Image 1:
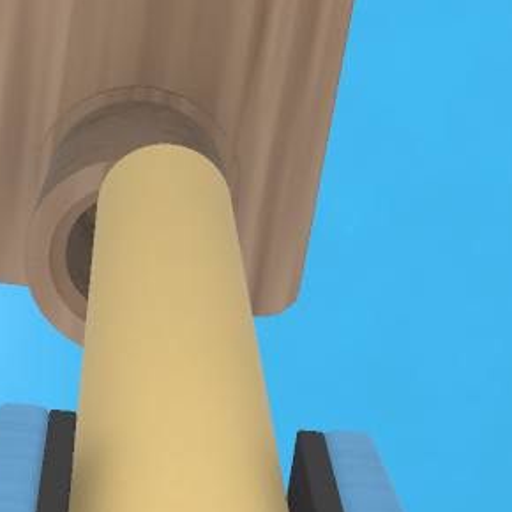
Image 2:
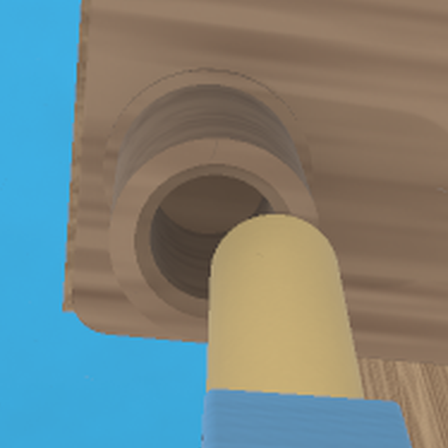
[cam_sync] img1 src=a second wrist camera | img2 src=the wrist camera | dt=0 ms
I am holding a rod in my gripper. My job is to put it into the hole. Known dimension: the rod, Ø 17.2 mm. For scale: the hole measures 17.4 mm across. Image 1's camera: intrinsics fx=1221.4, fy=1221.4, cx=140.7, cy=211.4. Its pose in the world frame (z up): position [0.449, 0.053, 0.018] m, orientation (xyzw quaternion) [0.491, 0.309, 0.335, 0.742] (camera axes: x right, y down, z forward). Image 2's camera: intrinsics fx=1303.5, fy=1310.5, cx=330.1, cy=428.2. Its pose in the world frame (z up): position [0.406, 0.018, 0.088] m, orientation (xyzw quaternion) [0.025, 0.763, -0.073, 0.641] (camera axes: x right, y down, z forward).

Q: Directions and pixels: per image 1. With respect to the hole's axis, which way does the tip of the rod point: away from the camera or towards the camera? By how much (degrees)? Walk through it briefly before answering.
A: If it were straight, the rod would be seen about 19° from end-on
It's seen about 21° from end-on
Its back end leans 21 - 19 = 2° away from the camera, so its tip points towards the camera
Final answer: 2 deg towards
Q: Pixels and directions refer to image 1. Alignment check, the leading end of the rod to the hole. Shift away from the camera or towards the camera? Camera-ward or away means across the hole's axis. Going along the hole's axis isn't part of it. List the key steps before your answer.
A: Image 1: tip at (164, 207), hole at (130, 261)
Image 2: tip at (274, 275), hole at (216, 243)
Let g be the gap along the axis, d the offset away from image 1's camera, and s the offset to the right in image 1
s ≈ 4.0 mm
In image 1 it looks -7.3 mm out along the axis: 0.37 g + 0.93 d - 0.03 s = -7.3
In image 2 it looks 7.3 mm across the axis (right is positive): -0.99 d - 0.14 s = 7.3
Solving: g = 0.6 mm, d = -7.9 mm
Final answer: away
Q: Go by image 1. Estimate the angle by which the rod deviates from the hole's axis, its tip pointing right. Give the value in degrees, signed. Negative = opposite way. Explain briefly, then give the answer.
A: Tip at (164, 207)
50 mm back along its center line: (173, 409)
If it were straight, that would be at (159, 386)
The difference has a component of 15.0 px right
At about 11.09 px/mm, that's 15.0 / 11.09 = 1.4 mm
Its back end leans asin(1.4 / 50) = 2° that way, so its tip points left
Final answer: -2
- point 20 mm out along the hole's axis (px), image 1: (124, 324)
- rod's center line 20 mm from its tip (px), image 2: (279, 338)
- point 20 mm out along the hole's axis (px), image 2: (222, 299)
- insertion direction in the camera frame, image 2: [-0.11, -0.45, 0.88]
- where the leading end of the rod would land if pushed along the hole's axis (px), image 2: (274, 274)
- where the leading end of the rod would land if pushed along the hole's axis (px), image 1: (164, 206)
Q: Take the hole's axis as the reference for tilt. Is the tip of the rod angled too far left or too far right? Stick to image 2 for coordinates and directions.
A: Too far right
